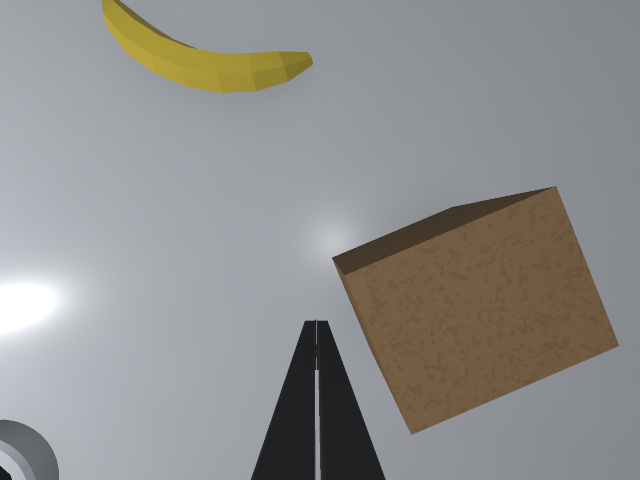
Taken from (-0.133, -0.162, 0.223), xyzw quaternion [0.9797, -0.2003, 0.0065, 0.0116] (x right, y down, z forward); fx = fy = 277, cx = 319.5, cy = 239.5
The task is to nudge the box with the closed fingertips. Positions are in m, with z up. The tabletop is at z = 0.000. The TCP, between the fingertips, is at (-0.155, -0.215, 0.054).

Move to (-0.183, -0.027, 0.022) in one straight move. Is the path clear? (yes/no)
yes

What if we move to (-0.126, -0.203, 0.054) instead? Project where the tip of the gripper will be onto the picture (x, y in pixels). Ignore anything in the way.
(351, 290)

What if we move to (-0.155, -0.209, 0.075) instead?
(311, 330)
